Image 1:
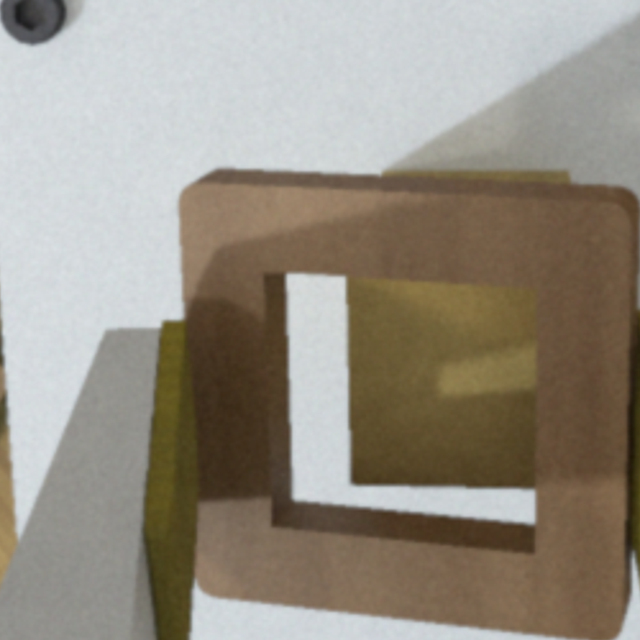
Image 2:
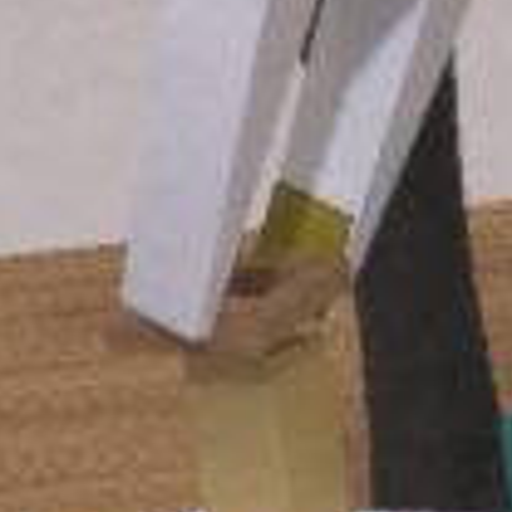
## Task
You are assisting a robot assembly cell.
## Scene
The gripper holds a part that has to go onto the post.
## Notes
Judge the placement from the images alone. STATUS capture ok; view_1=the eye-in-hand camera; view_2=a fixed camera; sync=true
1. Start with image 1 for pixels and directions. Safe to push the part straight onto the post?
No. Tilt the part's back end 10° to the right, pivoting on its leading end. Shift the part 3.3 mm to the right and 0.8 mm away from the viewer. Then slide it straight on.
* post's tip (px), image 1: (461, 381)
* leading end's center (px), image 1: (416, 388)
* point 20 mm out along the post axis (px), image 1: (450, 481)
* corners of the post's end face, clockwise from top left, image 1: (345, 270), (578, 272), (575, 490), (349, 485)
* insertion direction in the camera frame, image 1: [0.11, -0.25, 0.96]
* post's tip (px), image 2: (252, 345)
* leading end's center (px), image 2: (232, 318)
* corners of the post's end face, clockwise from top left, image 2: (181, 355), (238, 333), (324, 335), (268, 357)
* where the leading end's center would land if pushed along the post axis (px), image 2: (236, 348)
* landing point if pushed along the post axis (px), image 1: (420, 365)
